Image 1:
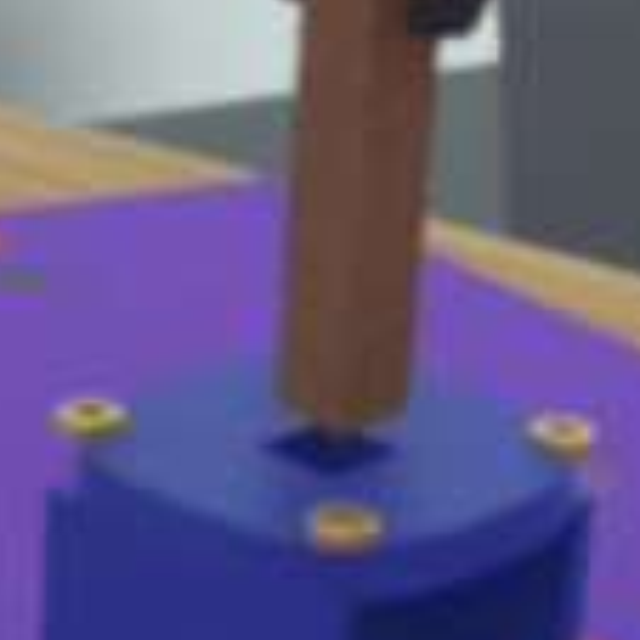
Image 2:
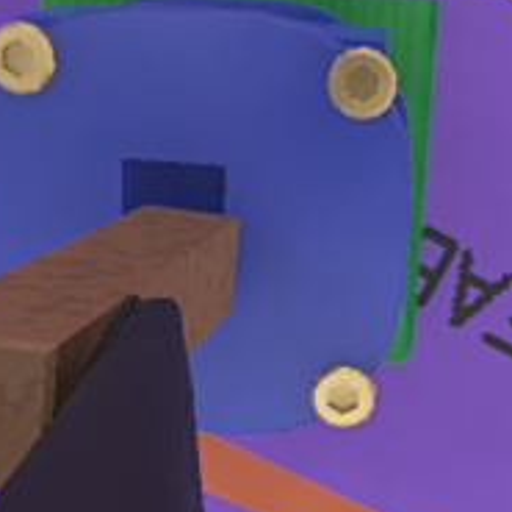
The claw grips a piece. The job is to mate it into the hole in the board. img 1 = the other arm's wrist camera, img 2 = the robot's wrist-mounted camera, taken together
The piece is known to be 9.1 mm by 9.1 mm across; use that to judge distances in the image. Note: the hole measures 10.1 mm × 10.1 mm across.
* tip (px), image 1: (341, 408)
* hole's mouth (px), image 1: (329, 448)
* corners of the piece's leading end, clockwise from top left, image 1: (280, 405), (342, 381), (401, 412), (340, 437)
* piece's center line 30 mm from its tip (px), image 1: (363, 120)
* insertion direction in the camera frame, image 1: [-0.09, 0.95, 0.30]
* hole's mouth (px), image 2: (172, 213)
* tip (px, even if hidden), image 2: (189, 257)
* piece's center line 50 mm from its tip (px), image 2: (10, 385)
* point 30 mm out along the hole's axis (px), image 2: (109, 289)
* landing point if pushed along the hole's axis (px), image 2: (193, 251)
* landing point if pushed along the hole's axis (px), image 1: (339, 432)

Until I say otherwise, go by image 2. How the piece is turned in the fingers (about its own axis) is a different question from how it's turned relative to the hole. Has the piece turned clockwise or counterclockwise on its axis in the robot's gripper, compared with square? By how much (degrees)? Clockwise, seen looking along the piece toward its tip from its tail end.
clockwise, 11.2°

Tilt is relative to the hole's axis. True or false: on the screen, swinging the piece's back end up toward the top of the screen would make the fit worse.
True

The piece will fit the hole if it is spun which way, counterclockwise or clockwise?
counterclockwise

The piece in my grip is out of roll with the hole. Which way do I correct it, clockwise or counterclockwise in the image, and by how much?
Counterclockwise, by 3.1°.

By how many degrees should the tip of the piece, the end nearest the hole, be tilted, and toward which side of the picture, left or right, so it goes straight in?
3.8° to the left

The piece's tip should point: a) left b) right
a

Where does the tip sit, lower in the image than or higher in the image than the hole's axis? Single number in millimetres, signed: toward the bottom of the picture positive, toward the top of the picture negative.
4

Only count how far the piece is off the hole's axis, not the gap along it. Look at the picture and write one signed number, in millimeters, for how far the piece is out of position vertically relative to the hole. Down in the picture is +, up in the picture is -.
+4 mm
